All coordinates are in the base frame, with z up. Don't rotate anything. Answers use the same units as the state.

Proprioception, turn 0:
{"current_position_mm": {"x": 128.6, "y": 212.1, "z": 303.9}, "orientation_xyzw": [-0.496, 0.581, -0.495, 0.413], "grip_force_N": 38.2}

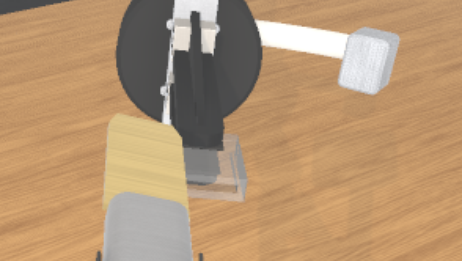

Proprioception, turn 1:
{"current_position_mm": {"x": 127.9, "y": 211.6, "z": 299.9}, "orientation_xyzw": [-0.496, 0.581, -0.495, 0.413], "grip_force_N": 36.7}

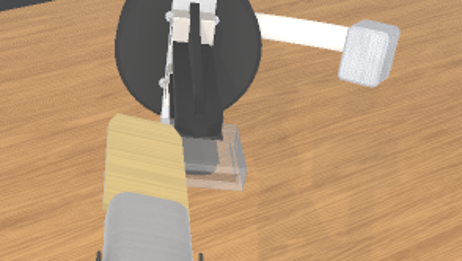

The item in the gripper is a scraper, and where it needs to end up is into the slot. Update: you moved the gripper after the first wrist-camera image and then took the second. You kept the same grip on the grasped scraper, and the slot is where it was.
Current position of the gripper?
{"x": 127.9, "y": 211.6, "z": 299.9}
